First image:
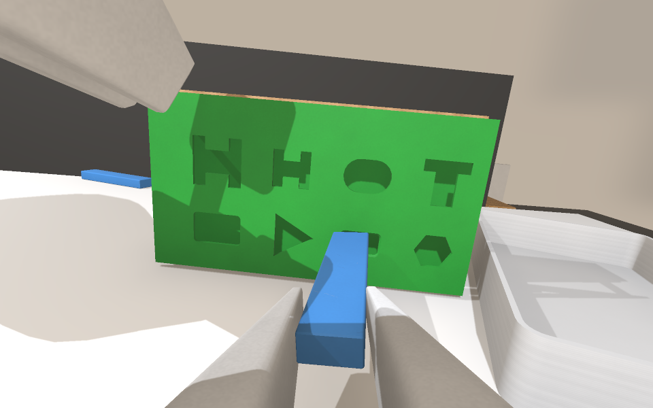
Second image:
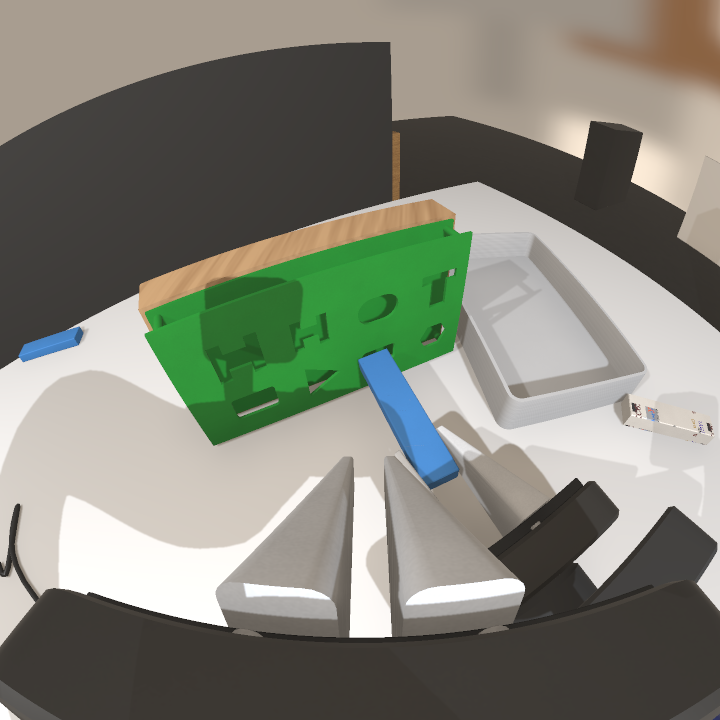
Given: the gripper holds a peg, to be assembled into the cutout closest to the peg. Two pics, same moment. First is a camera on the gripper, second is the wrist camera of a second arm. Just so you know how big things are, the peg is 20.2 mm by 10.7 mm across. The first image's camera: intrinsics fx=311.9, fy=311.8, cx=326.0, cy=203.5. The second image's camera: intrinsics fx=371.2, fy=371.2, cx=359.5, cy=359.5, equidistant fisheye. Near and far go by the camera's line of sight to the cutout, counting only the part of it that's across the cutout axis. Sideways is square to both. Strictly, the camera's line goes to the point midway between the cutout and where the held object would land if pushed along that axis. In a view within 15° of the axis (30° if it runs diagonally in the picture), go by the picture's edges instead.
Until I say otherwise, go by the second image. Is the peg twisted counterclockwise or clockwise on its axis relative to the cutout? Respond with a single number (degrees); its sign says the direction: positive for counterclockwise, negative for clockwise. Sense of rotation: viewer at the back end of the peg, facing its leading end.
6
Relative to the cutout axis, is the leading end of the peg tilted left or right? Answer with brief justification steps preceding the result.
Leading end at (373, 358)
50 mm back along its center line: (407, 418)
If it were straight, that would be at (413, 416)
The difference has a component of 6.5 px left
At about 1.77 px/mm, that's 6.5 / 1.77 = 3.7 mm
Its back end leans asin(3.7 / 50) = 4° that way, so its leading end points right
Answer: right
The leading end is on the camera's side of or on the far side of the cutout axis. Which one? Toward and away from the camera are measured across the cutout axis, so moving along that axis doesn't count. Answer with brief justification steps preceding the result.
The second image: leading end at (373, 358), cutout at (379, 356)
The first image: leading end at (350, 240), cutout at (359, 243)
Let g be the gap along the axis, d the offset away from the second image's camera, and s the offset to the right in the second image
s ≈ -4.1 mm
In the second image it looks -0.7 mm out along the axis: 0.79 g + 0.61 d + 0.01 s = -0.7
In the first image it looks -2.2 mm out along the axis: 0.36 g + 0.92 d - 0.17 s = -2.2
Solving: g = 2.3 mm, d = -4.0 mm
Answer: camera's side
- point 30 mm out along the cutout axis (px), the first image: (361, 266)
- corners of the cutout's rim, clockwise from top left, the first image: (341, 231), (379, 235), (377, 256), (339, 252)
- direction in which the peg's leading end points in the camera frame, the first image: [0.14, -0.23, 0.96]
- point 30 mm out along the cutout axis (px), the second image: (401, 387)
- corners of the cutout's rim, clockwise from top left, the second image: (363, 355), (394, 343), (393, 356), (364, 368)
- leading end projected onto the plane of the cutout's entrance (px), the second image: (371, 356)
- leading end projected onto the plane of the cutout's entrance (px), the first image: (350, 239)
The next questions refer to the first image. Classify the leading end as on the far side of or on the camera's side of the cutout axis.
camera's side
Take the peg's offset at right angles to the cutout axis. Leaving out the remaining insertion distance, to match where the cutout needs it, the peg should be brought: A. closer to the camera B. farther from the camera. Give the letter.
B
